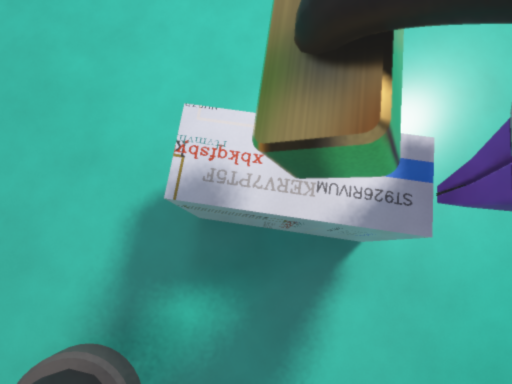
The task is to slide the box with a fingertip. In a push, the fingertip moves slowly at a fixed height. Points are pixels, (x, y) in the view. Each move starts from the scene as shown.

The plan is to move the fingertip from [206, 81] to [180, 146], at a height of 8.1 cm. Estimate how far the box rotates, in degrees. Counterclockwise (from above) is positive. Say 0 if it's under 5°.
17

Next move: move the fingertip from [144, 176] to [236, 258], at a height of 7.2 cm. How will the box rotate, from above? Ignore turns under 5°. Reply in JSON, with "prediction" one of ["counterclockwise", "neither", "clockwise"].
{"prediction": "counterclockwise"}
